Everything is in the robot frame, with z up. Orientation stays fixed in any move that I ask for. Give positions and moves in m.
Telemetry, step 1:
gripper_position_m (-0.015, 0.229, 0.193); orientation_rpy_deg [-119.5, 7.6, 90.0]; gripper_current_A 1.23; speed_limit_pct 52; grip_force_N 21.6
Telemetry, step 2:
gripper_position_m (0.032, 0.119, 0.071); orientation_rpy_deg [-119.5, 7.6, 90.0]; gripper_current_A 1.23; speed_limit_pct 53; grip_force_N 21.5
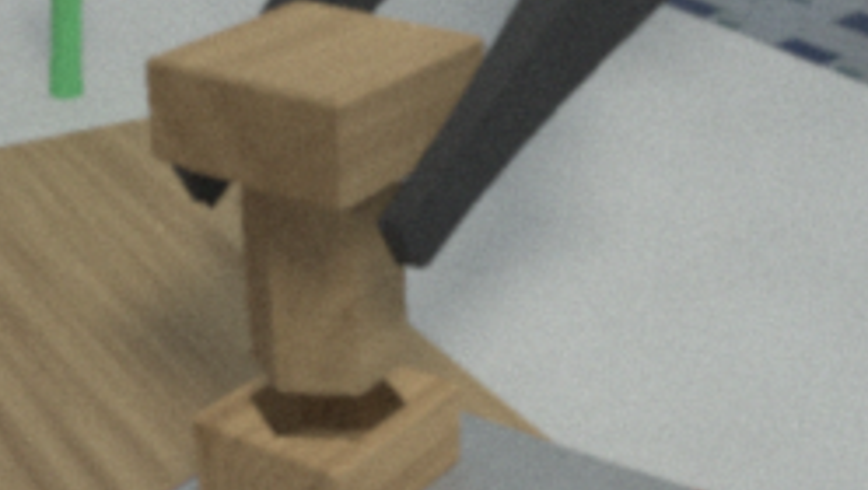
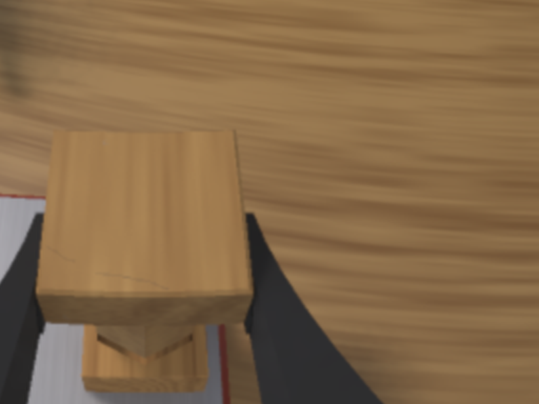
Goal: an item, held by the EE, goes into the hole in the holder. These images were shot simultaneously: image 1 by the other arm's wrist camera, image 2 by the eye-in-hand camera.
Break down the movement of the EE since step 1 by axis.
(0.047, -0.110, -0.122)
